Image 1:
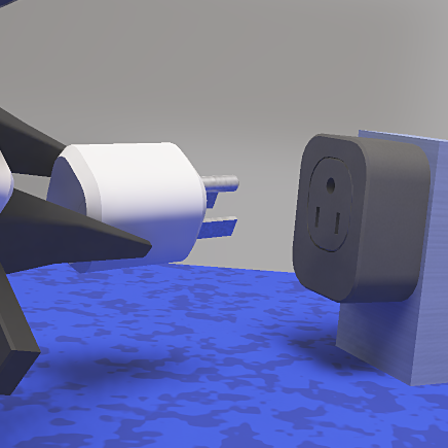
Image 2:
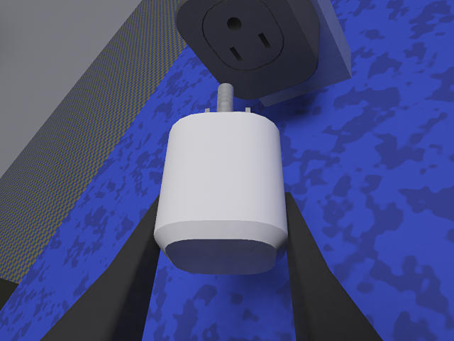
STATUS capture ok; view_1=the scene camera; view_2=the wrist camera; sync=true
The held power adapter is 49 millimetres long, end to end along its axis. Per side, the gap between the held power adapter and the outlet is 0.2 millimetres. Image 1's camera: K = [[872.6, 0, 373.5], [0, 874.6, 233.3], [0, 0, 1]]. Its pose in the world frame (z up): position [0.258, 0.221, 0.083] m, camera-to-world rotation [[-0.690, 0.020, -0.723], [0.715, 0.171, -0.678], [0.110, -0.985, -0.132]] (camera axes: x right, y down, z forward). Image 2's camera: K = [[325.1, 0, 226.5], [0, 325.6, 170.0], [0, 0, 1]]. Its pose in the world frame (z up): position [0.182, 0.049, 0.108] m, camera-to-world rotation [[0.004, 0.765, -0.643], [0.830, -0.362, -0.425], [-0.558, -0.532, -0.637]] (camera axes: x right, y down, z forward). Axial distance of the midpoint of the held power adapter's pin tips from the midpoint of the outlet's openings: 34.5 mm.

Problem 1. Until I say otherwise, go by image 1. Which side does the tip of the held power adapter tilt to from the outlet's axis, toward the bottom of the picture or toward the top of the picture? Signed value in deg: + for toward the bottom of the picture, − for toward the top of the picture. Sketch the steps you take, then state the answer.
Tip at (229, 198)
30 mm back along its center line: (134, 205)
If it were straight, that would be at (129, 194)
The difference has a component of 10.8 px toward the bottom of the picture
At about 3.66 px/mm, that's 10.8 / 3.66 = 3.0 mm
Its tail end leans asin(3.0 / 30) = 6° that way, so its tip points toward the top of the picture
Answer: -6
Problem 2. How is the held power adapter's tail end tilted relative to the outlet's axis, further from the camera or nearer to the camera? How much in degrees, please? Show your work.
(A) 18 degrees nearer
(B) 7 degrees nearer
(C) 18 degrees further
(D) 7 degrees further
If it were straight, the held power adapter would be seen about 66° from end-on
It's seen about 59° from end-on
Its tail end leans 66 - 59 = 7° nearer to the camera, so its tip points further from the camera
Answer: B
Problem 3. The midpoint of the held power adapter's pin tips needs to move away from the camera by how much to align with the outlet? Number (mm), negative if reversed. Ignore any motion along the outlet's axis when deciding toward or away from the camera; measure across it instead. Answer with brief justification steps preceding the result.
Image 1: tip at (229, 198), outlet at (328, 204)
Image 2: tip at (227, 102), outlet at (242, 37)
Let g be the gap along the axis, d the offset away from image 1's camera, and s the offset downward in image 1
s ≈ -0.4 mm
In image 1 it looks 29.2 mm out along the axis: 0.86 g + 0.51 d = 29.2
In image 2 it looks 0.2 mm across the axis (right is positive): -0.62 d + 0.78 s = 0.2
Solving: g = 34.4 mm, d = -0.8 mm
Answer: 0.8
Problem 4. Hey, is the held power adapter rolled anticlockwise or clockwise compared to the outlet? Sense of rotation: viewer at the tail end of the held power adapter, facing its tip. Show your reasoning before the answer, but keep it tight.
Across its tip, its midline runs from (221, 219) to (237, 176)
Matched to the outlet, that would run from (229, 226) to (230, 170)
So it's rolled about 31° clockwise
Answer: Clockwise
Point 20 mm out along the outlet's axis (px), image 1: (272, 201)
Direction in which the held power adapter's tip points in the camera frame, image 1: [0.76, -0.09, 0.65]
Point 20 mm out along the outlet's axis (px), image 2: (233, 73)
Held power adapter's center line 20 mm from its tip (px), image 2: (225, 155)
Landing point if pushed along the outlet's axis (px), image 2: (243, 35)
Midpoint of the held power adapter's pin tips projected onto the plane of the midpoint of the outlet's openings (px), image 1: (330, 203)
